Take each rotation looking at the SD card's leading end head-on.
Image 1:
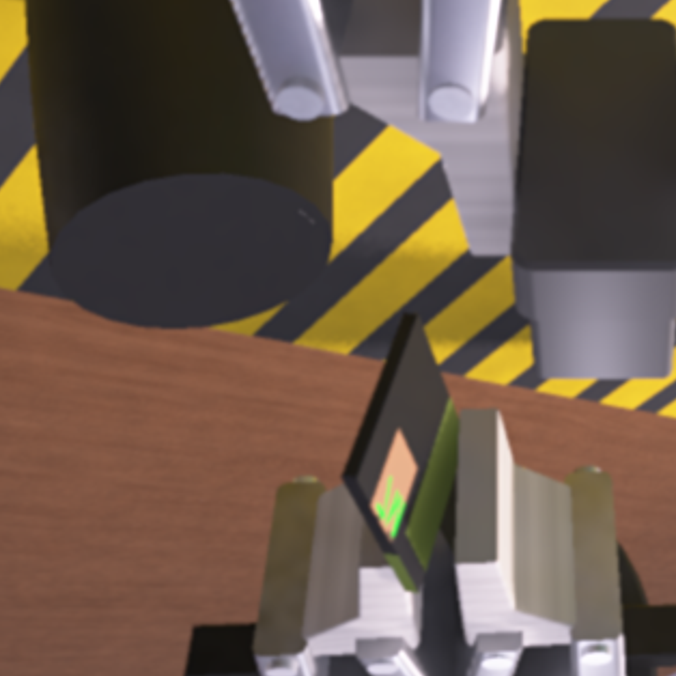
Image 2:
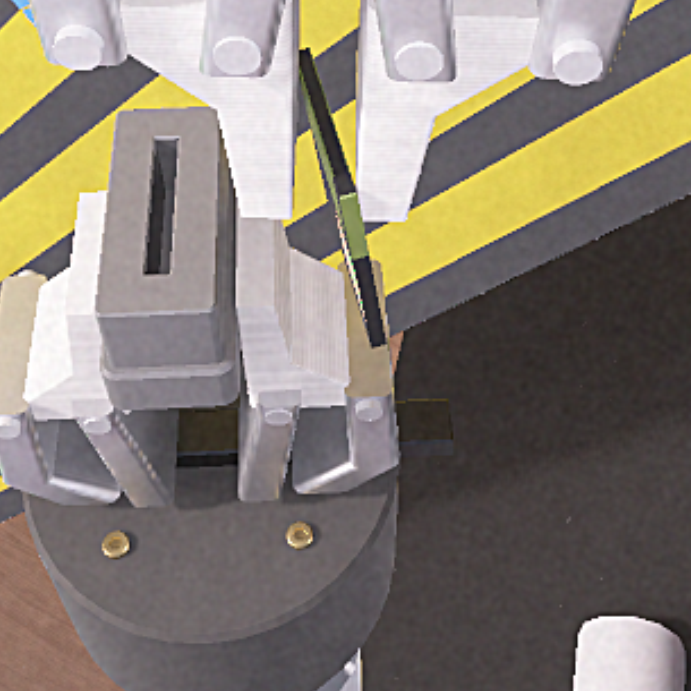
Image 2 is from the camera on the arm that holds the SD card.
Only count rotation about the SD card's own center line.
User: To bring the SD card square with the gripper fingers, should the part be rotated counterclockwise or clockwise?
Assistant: counterclockwise
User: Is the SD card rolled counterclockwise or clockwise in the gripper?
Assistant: clockwise
